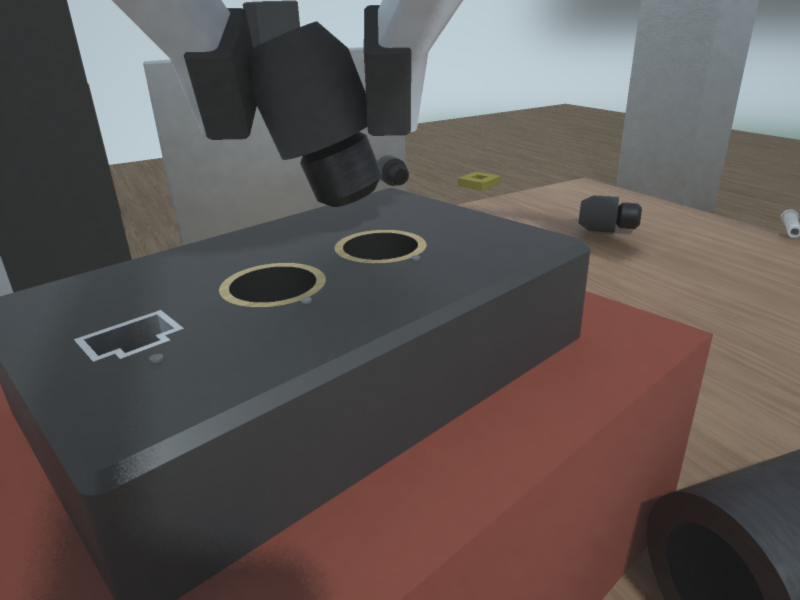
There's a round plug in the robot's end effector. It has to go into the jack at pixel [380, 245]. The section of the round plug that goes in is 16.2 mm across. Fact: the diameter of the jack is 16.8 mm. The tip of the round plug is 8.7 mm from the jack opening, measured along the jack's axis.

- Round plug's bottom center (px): [353, 196]
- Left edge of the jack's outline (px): [342, 247]
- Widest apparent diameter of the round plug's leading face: 49 px
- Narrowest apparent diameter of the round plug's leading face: 11 px
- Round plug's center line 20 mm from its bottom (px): [317, 112]
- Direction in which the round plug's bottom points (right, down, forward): [0.36, 0.84, 0.40]
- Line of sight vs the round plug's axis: 77 degrees
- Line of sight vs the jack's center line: 69 degrees
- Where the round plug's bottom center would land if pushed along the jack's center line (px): [355, 231]

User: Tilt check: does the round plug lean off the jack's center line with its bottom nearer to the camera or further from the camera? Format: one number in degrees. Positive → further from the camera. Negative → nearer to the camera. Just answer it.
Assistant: -2

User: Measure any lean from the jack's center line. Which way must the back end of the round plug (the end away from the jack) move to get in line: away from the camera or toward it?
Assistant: Toward it

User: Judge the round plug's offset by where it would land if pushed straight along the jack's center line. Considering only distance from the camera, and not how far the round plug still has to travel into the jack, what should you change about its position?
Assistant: Move it closer to the camera

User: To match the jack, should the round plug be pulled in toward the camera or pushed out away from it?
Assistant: Pulled in

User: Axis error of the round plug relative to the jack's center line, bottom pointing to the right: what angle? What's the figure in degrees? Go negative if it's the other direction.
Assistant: 19

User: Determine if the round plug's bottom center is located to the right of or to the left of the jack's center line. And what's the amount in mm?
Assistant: Left, 5 mm

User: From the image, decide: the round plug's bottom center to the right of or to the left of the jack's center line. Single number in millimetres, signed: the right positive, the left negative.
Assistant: -5
